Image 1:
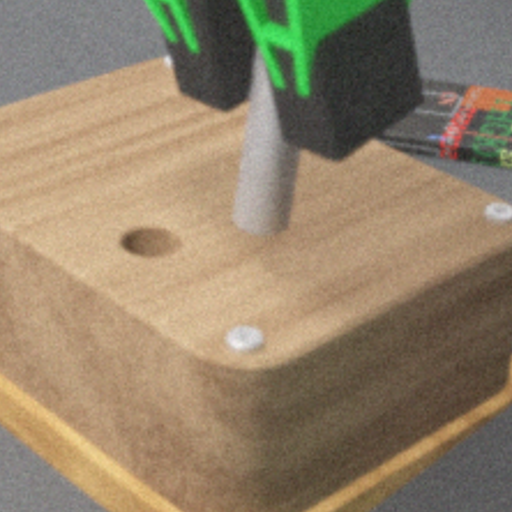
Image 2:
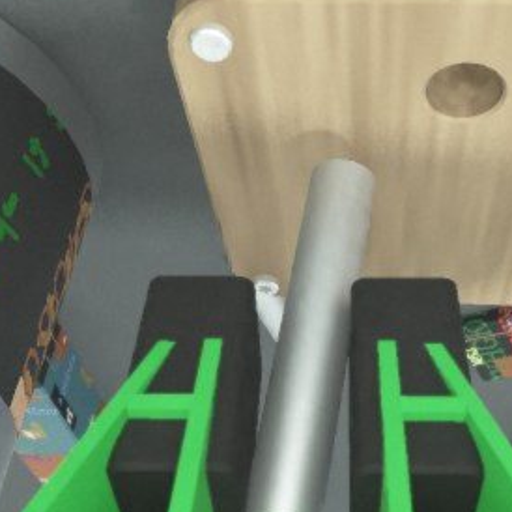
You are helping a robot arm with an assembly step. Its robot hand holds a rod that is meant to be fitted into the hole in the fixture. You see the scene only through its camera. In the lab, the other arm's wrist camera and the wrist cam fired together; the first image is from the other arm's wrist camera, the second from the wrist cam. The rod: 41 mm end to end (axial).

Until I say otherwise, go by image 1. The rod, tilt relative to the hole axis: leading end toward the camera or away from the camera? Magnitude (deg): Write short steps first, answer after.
Leading end at [260, 222]
10 mm back along its center line: [270, 158]
If it were straight, that would be at [263, 156]
The difference has a component of 1.3 px toward the camera
At about 3.39 px/mm, that's 1.3 / 3.39 = 0.4 mm
Its tail end leans asin(0.4 / 10) = 2° that way, so its leading end points away from the camera
Answer: 2° away
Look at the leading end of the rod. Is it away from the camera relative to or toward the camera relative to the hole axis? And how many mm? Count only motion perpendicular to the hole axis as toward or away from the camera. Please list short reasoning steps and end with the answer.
Image 1: leading end at [260, 222], hole at [152, 240]
Image 2: leading end at [343, 176], hole at [464, 94]
Let g be the gap along the axis, d the offset away from image 1's camera, and s the offset to the right in image 1
s ≈ 15.0 mm
In image 1 it looks 2.5 mm out along the axis: 0.87 g + 0.5 d - 0.02 s = 2.5
In image 2 it looks -14.3 mm across the axis (right is positive): 0.66 d - 0.75 s = -14.3
Solving: g = 5.9 mm, d = -4.6 mm
Answer: 4.6 mm toward
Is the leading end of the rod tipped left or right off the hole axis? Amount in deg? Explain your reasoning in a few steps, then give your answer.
Leading end at [260, 222]
10 mm back along its center line: [270, 158]
If it were straight, that would be at [263, 156]
The difference has a component of 6.9 px right
At about 7.51 px/mm, that's 6.9 / 7.51 = 0.9 mm
Its tail end leans asin(0.9 / 10) = 5° that way, so its leading end points left
Answer: 5° left
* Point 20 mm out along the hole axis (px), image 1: [152, 111]
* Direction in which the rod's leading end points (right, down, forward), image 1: [-0.12, 0.87, 0.47]
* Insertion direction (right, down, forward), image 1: [-0.03, 0.90, 0.44]
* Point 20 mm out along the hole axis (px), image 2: [467, 242]
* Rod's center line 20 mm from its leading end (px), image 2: [316, 327]
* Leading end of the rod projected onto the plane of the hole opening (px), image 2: [346, 138]
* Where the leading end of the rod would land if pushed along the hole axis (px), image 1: [259, 259]
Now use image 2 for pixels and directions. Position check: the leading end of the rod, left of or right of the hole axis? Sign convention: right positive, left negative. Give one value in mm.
-13.6
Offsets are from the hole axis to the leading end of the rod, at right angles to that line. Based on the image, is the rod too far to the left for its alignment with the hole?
Yes
